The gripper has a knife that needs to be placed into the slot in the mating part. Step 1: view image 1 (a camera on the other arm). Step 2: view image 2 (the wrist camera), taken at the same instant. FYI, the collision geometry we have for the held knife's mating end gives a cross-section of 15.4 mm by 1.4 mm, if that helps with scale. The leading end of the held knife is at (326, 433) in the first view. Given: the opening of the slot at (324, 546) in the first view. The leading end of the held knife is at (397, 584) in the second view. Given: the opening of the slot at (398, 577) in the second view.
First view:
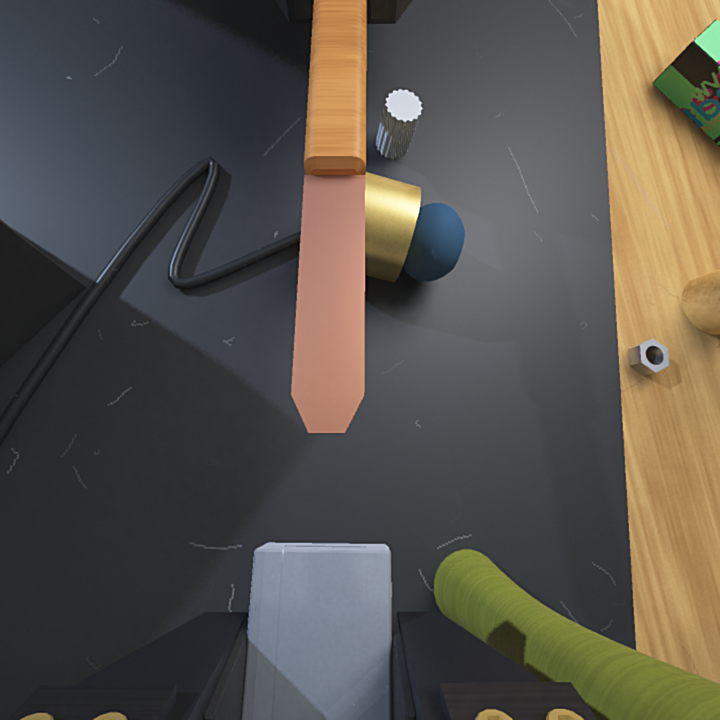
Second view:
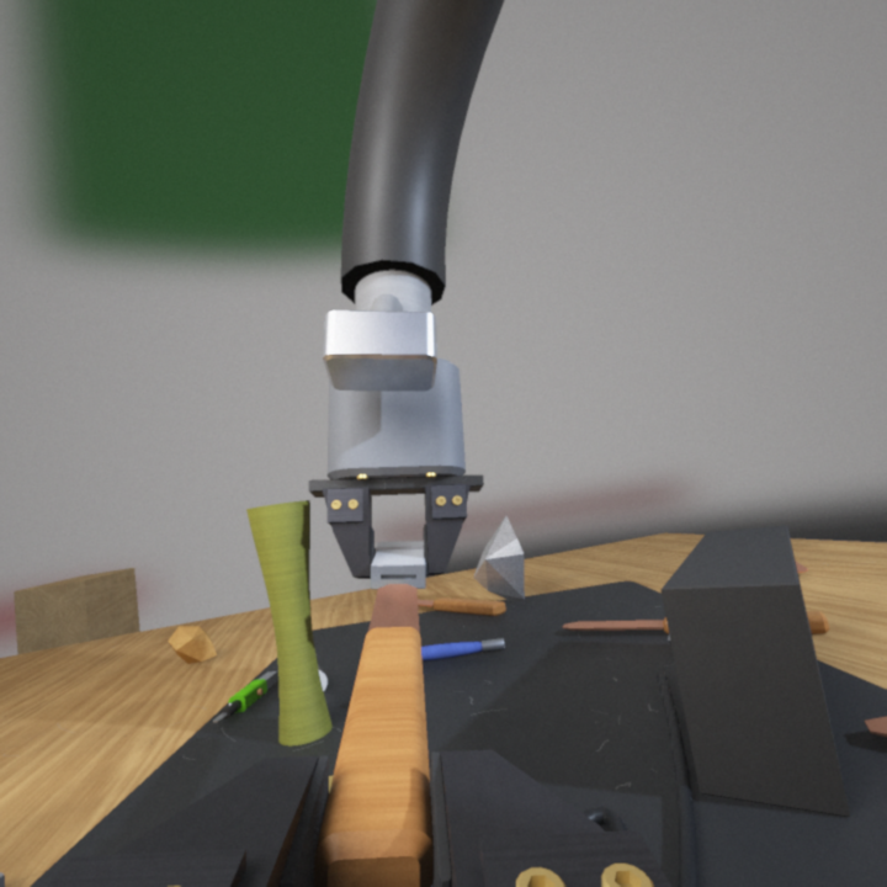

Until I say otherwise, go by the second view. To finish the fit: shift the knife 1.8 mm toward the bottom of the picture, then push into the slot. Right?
Yes. It's already straight, so go ahead.

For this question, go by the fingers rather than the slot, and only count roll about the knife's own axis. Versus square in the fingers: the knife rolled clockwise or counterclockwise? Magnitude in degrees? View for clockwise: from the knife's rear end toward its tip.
0.0°

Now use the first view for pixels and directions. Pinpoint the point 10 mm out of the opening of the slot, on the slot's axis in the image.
(326, 492)

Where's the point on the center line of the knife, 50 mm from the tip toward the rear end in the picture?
(333, 226)

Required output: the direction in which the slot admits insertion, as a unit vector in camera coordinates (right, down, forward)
[-0.01, 0.95, -0.30]

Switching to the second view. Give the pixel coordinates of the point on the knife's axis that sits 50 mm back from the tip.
(394, 624)

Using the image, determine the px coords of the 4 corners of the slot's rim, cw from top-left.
(380, 574), (416, 574), (416, 579), (380, 579)

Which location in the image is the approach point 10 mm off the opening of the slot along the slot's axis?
(397, 582)

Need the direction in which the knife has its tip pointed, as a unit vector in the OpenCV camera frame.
[-0.07, 0.02, 1.00]

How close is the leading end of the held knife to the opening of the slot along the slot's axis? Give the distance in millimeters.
21.6 mm

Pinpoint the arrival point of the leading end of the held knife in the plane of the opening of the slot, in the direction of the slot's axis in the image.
(399, 573)

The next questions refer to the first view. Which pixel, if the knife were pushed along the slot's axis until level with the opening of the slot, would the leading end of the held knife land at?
(322, 547)

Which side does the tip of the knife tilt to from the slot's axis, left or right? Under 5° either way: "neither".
neither
